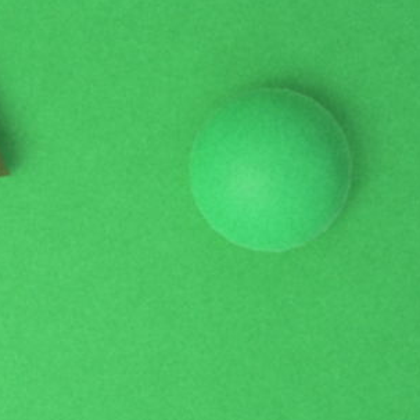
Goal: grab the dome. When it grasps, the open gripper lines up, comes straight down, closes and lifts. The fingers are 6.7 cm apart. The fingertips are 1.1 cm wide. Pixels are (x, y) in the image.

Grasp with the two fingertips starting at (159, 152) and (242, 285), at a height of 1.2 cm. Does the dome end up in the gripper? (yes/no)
no
